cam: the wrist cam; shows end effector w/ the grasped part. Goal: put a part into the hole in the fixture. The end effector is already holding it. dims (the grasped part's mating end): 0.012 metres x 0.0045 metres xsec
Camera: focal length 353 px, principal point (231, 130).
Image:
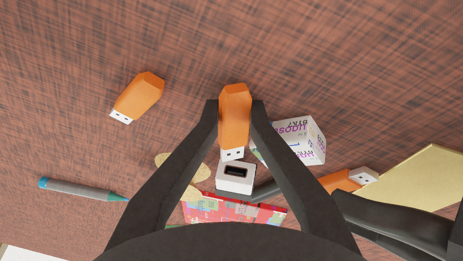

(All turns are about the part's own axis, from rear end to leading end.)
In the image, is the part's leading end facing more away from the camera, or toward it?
Away
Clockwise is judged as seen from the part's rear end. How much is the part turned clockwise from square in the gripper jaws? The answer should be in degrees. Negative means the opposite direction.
-19
